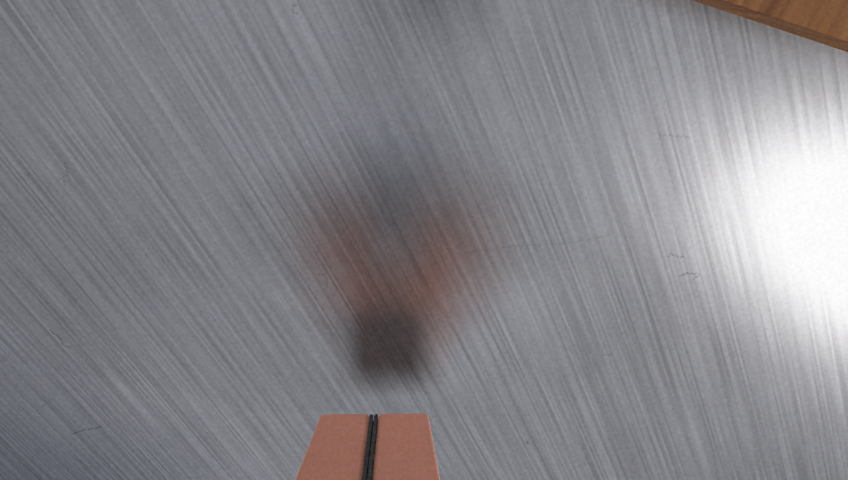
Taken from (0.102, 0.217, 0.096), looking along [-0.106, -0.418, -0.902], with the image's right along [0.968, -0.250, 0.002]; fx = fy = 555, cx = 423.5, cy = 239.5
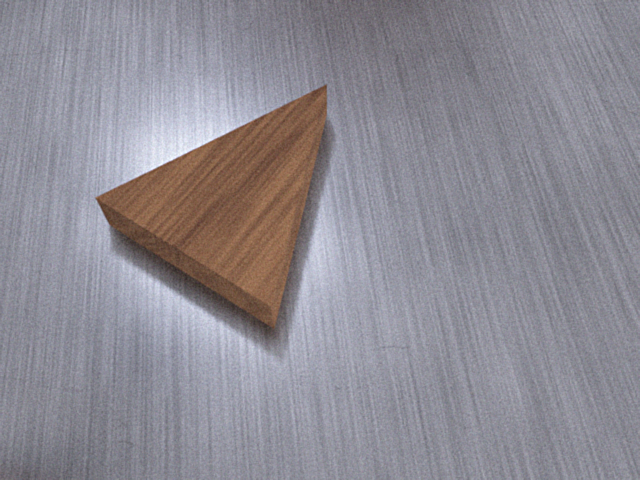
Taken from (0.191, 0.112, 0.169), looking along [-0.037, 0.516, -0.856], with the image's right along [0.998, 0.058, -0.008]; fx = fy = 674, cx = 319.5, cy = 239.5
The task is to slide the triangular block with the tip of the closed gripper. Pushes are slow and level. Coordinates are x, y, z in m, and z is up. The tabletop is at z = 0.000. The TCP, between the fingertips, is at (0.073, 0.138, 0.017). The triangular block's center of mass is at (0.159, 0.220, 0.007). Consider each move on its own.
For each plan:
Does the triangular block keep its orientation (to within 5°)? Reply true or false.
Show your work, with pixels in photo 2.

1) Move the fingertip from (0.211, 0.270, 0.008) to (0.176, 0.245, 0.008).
Center of mass: (236, 202)
Path: (414, 80) to (299, 136)
Looking along the push, its line passes 0.010 m right of the center of mass.
Pushing on the right turns it counterclockwise.
Answer: false

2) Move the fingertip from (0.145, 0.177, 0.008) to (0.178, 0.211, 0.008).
Center of mass: (236, 202)
Path: (159, 336) to (297, 231)
Looking along the push, its line passes 0.020 m right of the center of mass.
Pushing on the right turns it counterclockwise.
Answer: false

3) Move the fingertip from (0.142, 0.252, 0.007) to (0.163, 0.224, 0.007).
Center of mass: (236, 202)
Path: (195, 118) to (250, 194)
Looking along the push, its line passes 0.005 m left of the center of mass.
Pushing on the left turns it clockwise.
Answer: false

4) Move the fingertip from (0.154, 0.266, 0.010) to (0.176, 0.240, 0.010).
Center of mass: (236, 202)
Path: (236, 79) to (299, 144)
Looking along the push, its line passes 0.026 m left of the center of mass.
Pushing on the left turns it clockwise.
Answer: false

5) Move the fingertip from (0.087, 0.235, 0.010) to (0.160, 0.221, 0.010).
Center of mass: (236, 202)
Path: (1, 147) to (238, 196)
The line of the push goes through the center of mass.
The fingertip meets that side 43° from head-on, so it slides along it, and the force ends up right of the center of mass.
That turns it counterclockwise.
Answer: false

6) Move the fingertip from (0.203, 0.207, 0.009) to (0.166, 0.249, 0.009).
Center of mass: (236, 202)
Path: (388, 247) to (267, 122)
Looking along the push, its line passes 0.024 m right of the center of mass.
Pushing on the right turns it counterclockwise.
Answer: false
